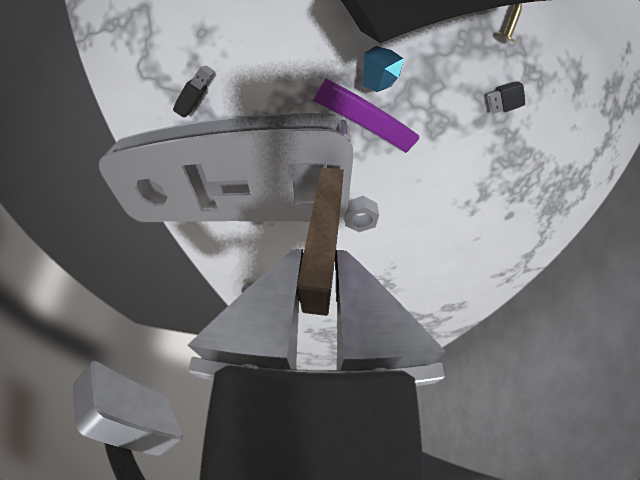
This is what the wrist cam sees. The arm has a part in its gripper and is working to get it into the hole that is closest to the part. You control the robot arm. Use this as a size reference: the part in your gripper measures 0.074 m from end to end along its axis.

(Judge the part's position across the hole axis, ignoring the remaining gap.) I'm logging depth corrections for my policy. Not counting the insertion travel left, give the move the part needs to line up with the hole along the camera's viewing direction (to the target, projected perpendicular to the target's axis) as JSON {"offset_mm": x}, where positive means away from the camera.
{"offset_mm": 8.3}
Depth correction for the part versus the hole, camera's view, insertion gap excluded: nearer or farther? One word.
farther
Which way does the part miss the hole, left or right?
right
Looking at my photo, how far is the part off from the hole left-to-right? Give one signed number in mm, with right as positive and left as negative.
+14.6 mm
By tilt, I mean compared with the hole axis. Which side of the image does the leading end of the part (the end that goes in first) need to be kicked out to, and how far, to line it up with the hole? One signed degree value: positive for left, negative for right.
6°
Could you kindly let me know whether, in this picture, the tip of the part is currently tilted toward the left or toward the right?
The tip is tilted toward the right.
